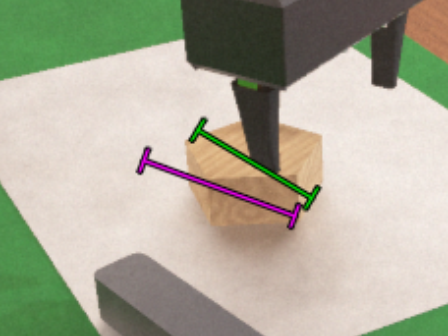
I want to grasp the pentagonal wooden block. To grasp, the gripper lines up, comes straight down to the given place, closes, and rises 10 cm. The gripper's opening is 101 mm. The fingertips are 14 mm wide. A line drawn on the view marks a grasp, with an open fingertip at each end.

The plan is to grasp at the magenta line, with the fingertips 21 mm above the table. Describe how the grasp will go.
It slips out as the fingers close.
